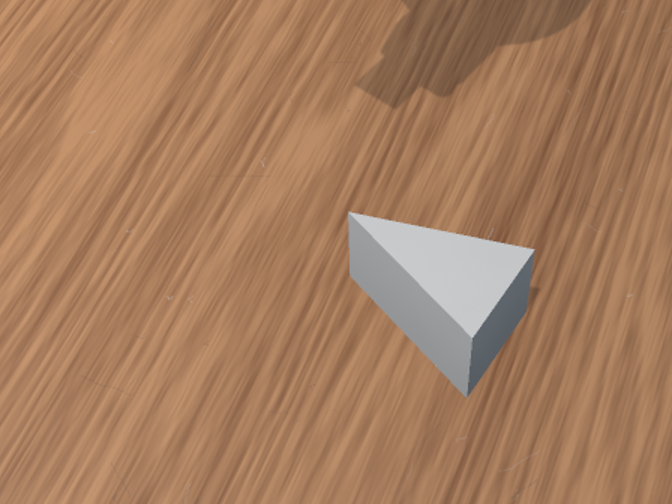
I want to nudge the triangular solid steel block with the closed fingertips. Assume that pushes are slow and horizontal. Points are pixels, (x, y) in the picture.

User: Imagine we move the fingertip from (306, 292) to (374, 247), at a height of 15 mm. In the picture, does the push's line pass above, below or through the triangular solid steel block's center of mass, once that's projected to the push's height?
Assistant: Above it

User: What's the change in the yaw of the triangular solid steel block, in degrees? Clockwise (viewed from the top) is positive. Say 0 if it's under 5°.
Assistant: 25
